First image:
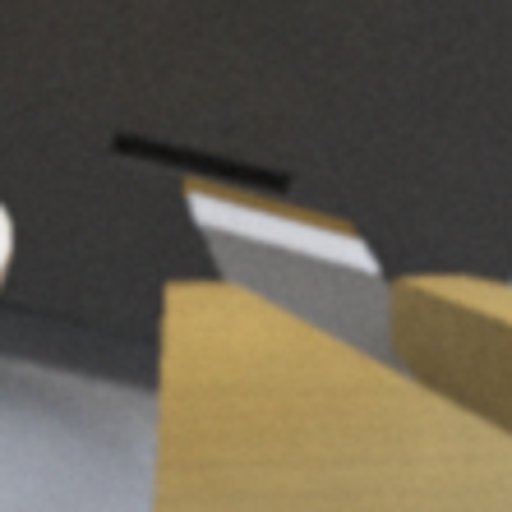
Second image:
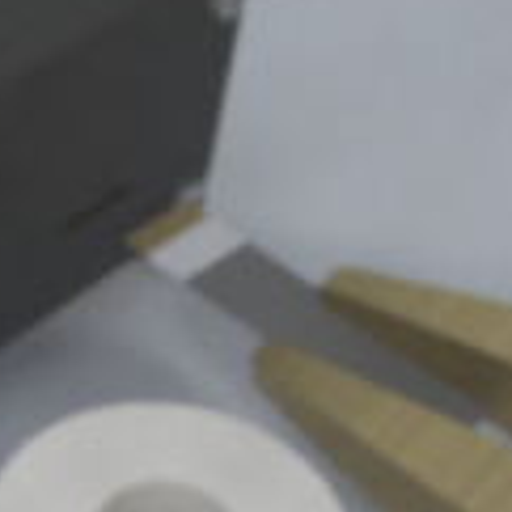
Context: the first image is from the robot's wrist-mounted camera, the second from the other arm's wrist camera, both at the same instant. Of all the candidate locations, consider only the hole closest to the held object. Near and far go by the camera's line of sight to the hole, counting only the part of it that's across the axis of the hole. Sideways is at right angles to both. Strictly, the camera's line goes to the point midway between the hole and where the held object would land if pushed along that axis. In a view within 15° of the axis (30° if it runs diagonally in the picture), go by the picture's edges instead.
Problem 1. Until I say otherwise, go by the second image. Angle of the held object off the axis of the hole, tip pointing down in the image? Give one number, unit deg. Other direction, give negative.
-2
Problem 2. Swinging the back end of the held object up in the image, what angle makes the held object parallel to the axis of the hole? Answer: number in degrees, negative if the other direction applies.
2
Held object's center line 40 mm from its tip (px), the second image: (411, 393)
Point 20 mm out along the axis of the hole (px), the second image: (219, 285)
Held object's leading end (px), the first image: (265, 202)
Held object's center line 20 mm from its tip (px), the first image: (319, 305)
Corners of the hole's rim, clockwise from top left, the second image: (64, 226), (134, 181), (132, 191), (63, 236)
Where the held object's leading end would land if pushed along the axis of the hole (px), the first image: (246, 171)
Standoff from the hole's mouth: 6.9 mm
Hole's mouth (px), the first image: (203, 166)
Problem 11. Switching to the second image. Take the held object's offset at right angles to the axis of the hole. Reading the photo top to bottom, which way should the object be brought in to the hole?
Toward the bottom
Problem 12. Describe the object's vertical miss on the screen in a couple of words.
Too far up
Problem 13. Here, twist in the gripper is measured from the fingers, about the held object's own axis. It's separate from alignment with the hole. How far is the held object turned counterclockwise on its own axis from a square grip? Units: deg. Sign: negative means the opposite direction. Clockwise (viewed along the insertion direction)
-18
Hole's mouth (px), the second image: (99, 208)
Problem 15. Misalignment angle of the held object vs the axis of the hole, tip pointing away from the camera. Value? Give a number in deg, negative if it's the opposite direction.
1
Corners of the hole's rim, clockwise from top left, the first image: (118, 133), (294, 177), (287, 198), (111, 154)
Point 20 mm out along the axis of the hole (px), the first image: (257, 260)
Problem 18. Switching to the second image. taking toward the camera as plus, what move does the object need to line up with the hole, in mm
+2.0 mm
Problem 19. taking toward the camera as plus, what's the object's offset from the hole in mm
-2.0 mm
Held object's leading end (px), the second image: (156, 221)
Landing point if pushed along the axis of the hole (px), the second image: (115, 195)
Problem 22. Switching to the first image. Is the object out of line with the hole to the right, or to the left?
right
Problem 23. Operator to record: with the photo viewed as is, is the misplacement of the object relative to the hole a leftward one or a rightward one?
Rightward
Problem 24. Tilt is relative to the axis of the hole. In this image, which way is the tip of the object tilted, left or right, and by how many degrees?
Right, 2 degrees
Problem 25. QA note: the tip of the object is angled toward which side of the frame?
Right
